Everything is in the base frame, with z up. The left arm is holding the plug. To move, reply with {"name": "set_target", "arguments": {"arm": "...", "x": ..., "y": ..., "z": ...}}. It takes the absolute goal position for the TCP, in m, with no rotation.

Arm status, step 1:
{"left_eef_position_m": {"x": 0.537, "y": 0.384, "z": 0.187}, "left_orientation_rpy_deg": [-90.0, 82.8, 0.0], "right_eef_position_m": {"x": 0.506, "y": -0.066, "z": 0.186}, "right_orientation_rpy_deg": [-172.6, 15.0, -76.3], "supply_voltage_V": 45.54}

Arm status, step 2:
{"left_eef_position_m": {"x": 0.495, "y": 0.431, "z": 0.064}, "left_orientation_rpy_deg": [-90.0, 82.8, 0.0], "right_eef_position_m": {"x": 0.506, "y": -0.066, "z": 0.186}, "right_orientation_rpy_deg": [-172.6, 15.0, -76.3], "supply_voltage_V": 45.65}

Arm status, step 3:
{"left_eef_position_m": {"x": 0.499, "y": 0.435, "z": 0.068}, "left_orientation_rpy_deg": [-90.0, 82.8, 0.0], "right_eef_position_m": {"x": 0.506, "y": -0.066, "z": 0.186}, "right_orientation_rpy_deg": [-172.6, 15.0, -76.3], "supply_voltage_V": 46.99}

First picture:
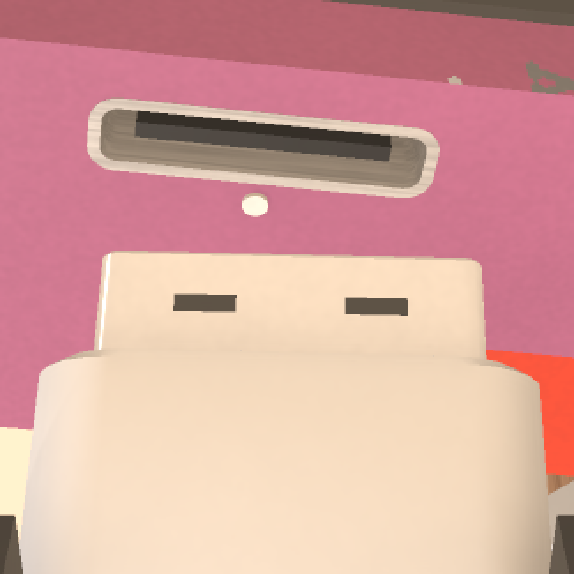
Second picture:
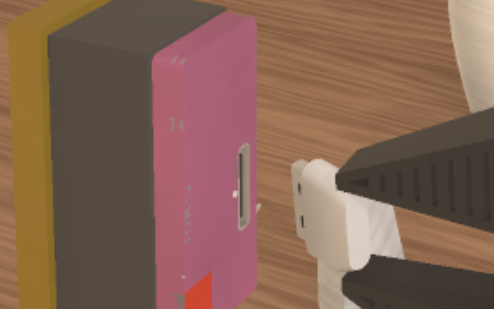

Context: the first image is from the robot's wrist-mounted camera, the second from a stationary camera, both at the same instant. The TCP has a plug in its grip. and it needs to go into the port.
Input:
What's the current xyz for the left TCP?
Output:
{"x": 0.499, "y": 0.435, "z": 0.068}
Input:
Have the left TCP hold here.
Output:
{"name": "set_target", "arguments": {"arm": "left", "x": 0.499, "y": 0.435, "z": 0.068}}
